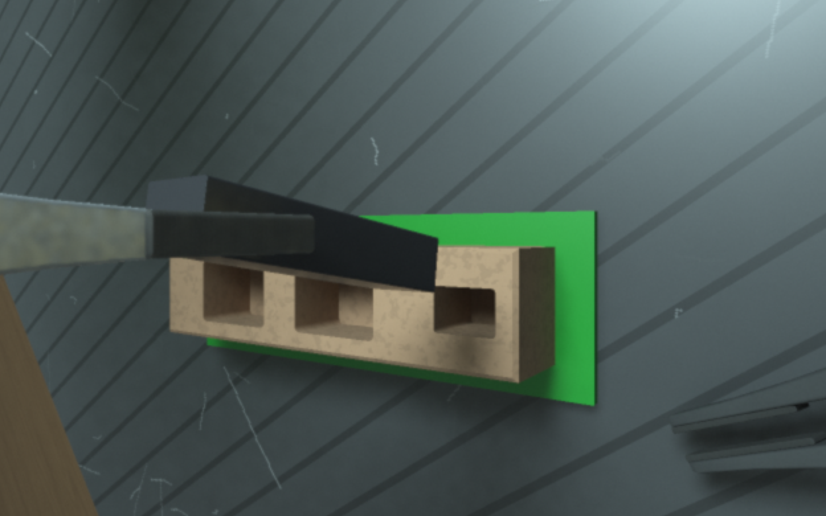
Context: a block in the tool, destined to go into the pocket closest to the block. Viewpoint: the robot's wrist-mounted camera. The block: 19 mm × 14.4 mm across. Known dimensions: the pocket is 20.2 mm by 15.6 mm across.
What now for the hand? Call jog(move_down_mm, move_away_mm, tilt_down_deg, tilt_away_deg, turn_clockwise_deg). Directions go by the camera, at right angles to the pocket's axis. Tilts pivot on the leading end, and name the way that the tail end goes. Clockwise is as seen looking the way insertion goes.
jog(16.0, 5.2, 10, -6, 0)

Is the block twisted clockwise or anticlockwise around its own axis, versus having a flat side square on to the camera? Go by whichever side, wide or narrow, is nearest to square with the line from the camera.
anticlockwise

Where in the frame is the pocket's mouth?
(463, 311)

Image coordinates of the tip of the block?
(405, 264)

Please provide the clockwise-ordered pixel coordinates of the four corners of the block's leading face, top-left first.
(378, 237), (439, 237), (434, 292), (373, 288)

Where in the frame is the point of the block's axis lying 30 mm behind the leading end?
(332, 248)

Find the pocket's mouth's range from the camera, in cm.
22.2 cm

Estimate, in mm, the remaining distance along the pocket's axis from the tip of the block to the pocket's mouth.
43.5 mm

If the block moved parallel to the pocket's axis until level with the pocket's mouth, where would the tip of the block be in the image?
(469, 259)
